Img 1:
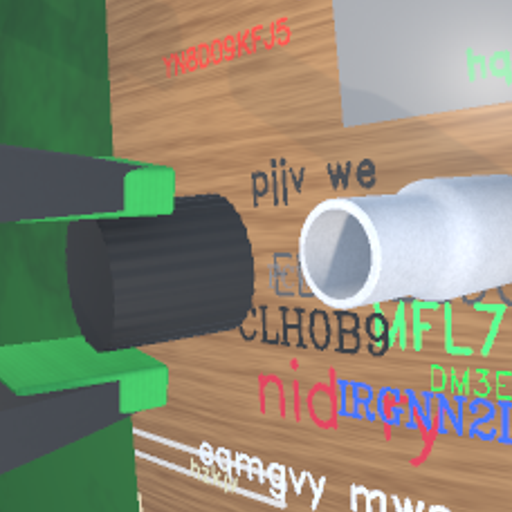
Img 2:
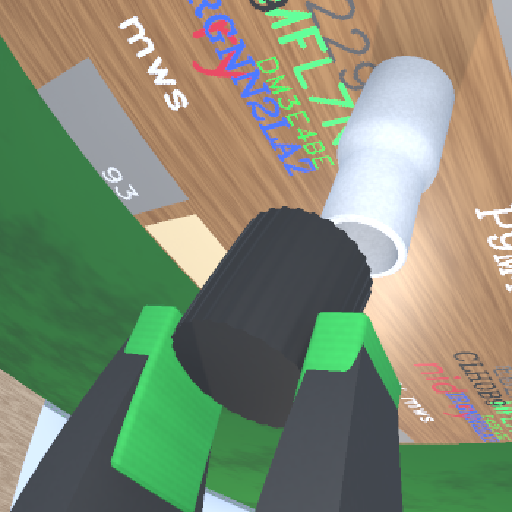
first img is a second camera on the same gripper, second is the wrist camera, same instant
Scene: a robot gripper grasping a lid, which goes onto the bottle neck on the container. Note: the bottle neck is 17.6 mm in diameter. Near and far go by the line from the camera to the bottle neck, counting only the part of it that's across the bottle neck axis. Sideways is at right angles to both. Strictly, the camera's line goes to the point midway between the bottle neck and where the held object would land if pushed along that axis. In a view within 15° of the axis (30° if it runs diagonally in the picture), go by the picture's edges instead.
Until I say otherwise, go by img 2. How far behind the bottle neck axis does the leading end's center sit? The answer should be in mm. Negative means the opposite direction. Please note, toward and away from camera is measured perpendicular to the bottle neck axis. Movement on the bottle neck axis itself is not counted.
-9.6

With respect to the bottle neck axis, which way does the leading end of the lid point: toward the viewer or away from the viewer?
Away

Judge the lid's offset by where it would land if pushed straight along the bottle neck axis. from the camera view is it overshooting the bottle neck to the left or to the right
to the left

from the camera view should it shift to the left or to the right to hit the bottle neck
to the right

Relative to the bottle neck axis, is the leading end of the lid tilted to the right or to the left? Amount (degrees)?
Right, 9°

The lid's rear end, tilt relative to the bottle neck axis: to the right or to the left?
Left
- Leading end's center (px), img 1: (219, 262)
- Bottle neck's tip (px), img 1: (336, 254)
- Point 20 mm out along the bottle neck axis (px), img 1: (238, 267)
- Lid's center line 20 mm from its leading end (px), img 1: (99, 278)
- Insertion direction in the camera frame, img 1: [0.79, -0.01, 0.61]
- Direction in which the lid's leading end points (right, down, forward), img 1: [0.89, -0.07, 0.45]
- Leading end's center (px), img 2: (305, 265)
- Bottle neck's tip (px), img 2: (359, 249)
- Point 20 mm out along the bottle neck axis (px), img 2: (333, 345)
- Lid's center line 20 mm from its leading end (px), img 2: (249, 369)
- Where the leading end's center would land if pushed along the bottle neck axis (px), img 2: (329, 201)
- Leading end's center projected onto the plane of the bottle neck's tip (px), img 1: (283, 254)

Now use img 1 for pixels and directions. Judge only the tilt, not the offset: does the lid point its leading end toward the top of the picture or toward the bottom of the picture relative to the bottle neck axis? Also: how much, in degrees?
Up, 1°
